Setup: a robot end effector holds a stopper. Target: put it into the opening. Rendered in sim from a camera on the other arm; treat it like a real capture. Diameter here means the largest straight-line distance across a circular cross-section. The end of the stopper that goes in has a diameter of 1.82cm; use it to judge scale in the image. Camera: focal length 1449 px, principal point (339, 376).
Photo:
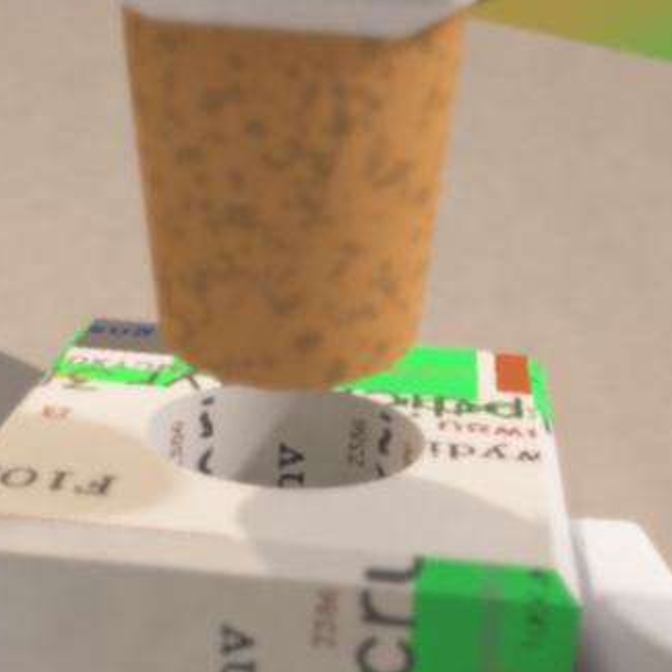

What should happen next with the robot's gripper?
Swing the stopper's back end 12° away from the camera, pivoting on its leading end. Move the stopper 8.7 mm away from the camera. Then slide it straight in.
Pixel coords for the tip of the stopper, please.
(289, 322)
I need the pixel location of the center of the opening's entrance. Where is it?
(286, 431)
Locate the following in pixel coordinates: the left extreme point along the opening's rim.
(147, 423)
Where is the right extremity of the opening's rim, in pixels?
(425, 439)
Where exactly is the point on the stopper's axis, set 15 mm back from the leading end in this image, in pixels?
(293, 84)
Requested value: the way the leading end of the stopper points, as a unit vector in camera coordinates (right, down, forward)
[-0.03, 0.85, 0.52]
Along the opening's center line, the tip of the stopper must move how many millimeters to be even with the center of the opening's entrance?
10.6 mm
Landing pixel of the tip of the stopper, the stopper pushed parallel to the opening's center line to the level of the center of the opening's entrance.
(279, 483)
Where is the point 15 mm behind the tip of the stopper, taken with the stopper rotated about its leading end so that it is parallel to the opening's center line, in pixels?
(303, 71)
